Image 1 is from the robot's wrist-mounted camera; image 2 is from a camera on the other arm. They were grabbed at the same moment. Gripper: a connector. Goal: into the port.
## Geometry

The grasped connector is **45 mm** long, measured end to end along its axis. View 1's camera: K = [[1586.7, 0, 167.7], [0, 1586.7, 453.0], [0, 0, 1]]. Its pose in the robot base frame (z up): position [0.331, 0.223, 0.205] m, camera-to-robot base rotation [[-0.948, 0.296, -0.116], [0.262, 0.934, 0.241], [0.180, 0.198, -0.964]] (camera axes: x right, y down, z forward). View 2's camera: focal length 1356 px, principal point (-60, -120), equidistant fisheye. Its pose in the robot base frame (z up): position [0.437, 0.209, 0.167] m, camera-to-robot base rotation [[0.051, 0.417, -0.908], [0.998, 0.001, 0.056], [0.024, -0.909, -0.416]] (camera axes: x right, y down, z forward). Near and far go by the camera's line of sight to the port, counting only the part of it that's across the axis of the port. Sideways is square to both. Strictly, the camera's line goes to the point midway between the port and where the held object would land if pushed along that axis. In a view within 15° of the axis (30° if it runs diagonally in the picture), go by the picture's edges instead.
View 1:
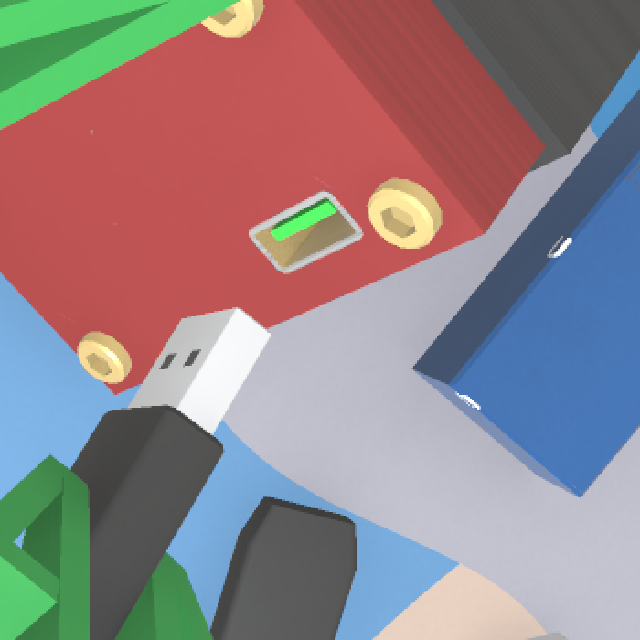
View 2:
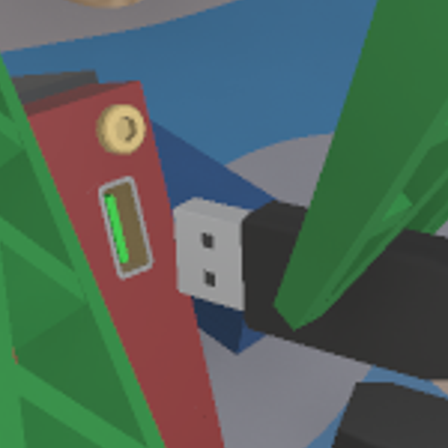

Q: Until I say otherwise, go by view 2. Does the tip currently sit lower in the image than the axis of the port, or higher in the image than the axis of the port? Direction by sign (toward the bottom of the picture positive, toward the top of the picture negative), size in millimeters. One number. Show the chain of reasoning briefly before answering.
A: Tip at (186, 244), port at (125, 227)
Gap along the axis ≈ 13.6 mm
Pushed straight in, it lands at (128, 238)
Its miss has a component of 10.5 px toward the bottom of the picture
Scale that way ≈ 7.2 px/mm
Offset = 10.5 / 7.2 = 1.5 mm
So: +1.5
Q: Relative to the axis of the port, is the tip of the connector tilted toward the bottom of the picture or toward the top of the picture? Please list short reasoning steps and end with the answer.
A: Tip at (186, 244)
30 mm back along its center line: (380, 295)
If it were straight, that would be at (341, 259)
The difference has a component of 33.9 px toward the bottom of the picture
At about 8.73 px/mm, that's 33.9 / 8.73 = 3.9 mm
Its tail end leans asin(3.9 / 30) = 7° that way, so its tip points toward the top of the picture
So: Up
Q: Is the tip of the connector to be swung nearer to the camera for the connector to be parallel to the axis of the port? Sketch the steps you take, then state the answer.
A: Tip at (186, 244)
30 mm back along its center line: (380, 295)
If it were straight, that would be at (341, 259)
The difference has a component of 50.6 px further from the camera
At about 6.29 px/mm, that's 50.6 / 6.29 = 8.0 mm
Its tail end leans asin(8.0 / 30) = 15° that way, so its tip points nearer to the camera
So: No
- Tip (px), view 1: (226, 324)
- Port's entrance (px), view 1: (304, 233)
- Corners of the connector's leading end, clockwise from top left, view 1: (181, 316), (238, 305), (273, 333), (215, 342)
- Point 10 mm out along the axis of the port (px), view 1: (254, 296)
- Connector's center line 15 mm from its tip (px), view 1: (149, 453)
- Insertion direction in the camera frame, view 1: [0.53, -0.68, 0.51]
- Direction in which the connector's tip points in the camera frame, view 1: [0.50, -0.83, 0.25]
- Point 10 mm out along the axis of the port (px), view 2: (167, 231)
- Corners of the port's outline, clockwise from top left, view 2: (101, 190), (129, 180), (149, 263), (121, 274)
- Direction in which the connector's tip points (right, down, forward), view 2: [-0.63, -0.03, 0.77]
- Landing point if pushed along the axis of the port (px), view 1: (294, 238)
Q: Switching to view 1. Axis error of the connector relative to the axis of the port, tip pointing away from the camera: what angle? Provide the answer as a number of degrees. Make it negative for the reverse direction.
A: -16
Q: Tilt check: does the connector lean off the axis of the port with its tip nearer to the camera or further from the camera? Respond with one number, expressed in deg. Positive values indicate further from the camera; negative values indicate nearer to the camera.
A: -16
